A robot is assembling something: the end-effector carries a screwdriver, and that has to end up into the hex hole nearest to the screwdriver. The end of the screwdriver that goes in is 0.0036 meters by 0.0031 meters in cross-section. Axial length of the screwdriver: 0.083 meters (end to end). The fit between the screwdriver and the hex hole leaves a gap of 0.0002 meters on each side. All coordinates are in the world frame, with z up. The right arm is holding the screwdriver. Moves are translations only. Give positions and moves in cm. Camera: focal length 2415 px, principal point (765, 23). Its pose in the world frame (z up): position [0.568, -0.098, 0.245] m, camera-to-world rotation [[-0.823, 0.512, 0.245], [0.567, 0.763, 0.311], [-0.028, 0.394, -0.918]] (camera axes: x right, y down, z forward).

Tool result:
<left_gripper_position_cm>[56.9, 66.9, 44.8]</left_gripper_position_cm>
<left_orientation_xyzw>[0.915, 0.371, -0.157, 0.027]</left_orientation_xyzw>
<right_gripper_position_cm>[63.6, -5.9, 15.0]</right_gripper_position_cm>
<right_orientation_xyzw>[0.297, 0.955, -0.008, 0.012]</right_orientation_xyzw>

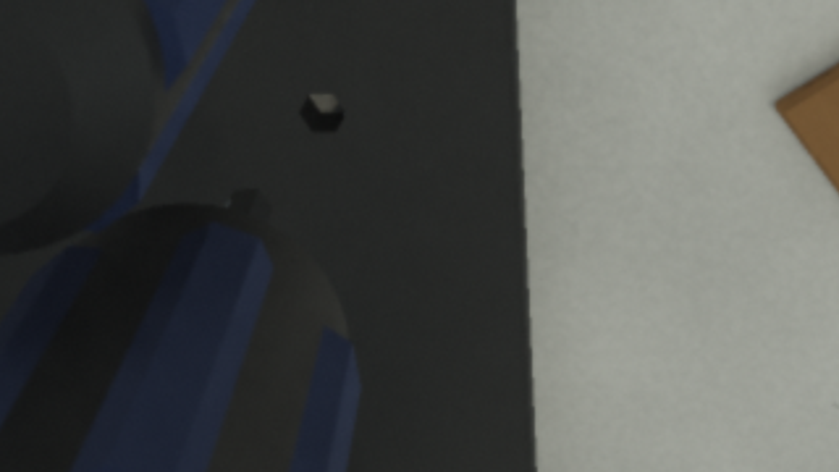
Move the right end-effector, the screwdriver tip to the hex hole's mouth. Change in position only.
[0.1, 0.3, -2.2]
